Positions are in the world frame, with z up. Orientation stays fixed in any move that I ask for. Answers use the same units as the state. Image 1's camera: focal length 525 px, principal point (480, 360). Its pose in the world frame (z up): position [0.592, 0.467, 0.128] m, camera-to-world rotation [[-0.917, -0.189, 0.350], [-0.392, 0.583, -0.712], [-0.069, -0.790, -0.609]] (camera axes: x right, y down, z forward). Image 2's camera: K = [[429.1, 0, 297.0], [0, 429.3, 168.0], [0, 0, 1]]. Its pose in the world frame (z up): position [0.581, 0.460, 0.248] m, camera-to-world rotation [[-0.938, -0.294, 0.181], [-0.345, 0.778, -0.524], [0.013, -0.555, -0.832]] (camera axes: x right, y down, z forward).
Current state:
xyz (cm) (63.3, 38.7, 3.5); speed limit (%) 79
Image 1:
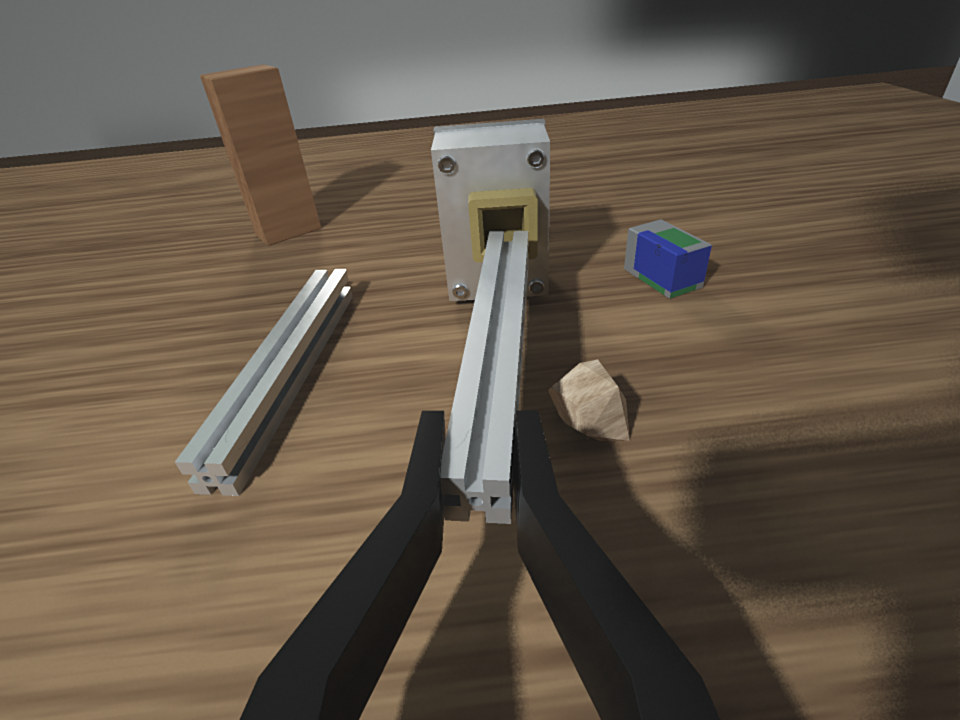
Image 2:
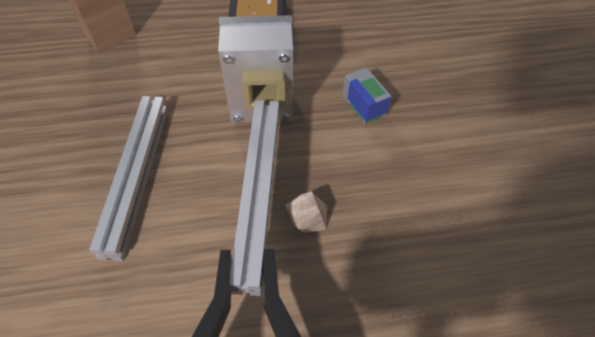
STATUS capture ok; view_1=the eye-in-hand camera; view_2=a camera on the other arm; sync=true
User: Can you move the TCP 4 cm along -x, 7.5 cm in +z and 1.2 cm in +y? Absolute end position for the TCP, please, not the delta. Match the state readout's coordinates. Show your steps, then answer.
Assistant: Now at (63.3, 38.7, 3.5)
Move by (-4.0, 1.2, 7.5)
x: 63.3 - 4.0 = 59.3
y: 38.7 + 1.2 = 39.9
z: 3.5 + 7.5 = 11.0
So: (59.3, 39.9, 11.0)
